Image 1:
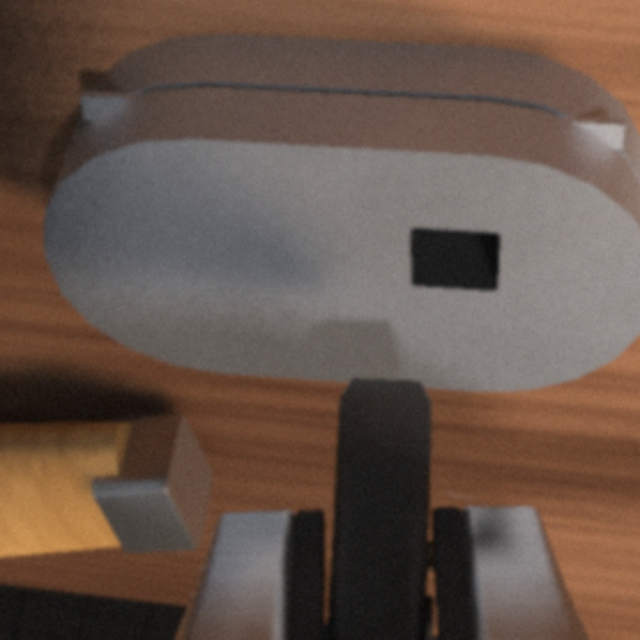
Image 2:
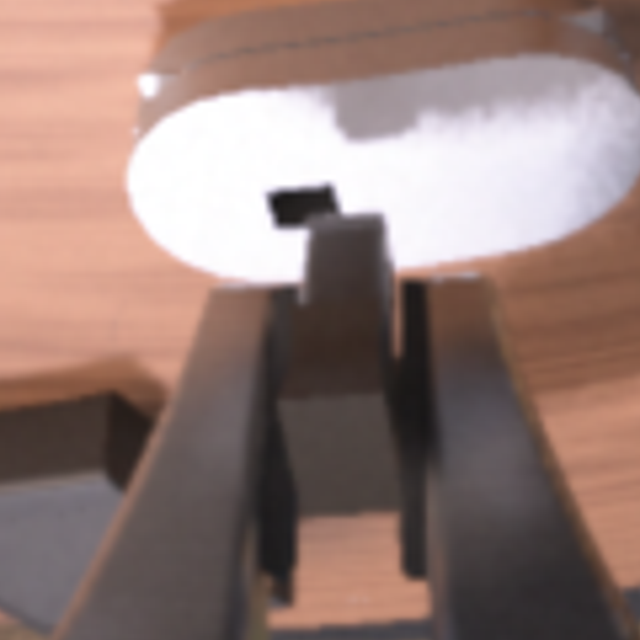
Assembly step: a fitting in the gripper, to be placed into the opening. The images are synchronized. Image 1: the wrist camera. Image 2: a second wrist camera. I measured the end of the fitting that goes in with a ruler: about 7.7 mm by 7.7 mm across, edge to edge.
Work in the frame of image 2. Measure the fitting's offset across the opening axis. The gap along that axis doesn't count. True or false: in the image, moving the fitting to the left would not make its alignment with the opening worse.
True
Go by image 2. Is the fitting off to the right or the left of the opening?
It's off to the right.
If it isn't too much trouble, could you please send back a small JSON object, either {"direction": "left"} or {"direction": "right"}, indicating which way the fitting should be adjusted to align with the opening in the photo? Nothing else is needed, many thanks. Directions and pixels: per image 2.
{"direction": "left"}
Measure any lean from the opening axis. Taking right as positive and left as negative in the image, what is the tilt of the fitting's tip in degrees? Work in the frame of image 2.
4°
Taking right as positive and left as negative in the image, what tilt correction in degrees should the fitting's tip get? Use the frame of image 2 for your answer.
-4°
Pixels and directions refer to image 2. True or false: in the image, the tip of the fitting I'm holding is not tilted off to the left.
True
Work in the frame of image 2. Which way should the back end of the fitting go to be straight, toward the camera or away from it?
Away from the camera, by 20°.
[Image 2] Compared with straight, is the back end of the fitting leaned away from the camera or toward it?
Toward the camera
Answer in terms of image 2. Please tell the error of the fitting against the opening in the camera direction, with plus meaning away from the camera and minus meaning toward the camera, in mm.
-6 mm
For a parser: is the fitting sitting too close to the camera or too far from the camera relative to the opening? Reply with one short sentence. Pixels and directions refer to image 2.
It is too close to the camera.
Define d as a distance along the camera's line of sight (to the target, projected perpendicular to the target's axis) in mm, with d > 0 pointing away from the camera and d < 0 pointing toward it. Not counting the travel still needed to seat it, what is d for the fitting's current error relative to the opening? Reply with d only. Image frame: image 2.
-6
